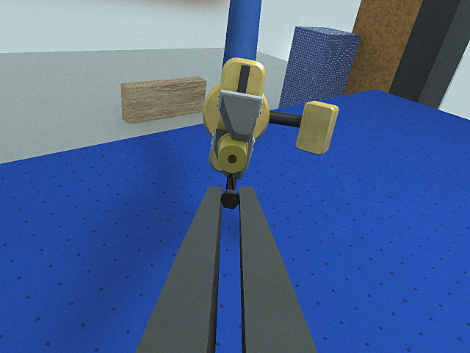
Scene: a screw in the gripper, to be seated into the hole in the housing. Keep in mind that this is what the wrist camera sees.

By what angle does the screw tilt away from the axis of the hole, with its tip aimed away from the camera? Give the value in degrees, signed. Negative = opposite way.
5
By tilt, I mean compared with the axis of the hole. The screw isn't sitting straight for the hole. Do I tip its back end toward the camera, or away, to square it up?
Away
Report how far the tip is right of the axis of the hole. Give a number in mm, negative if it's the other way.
0.0
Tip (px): [231, 177]
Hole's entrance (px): [232, 159]
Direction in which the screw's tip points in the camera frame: [0.02, -0.30, 0.95]
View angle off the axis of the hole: 20°
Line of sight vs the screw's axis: 18°
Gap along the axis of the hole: 32.4 mm
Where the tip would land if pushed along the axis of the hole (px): [232, 157]
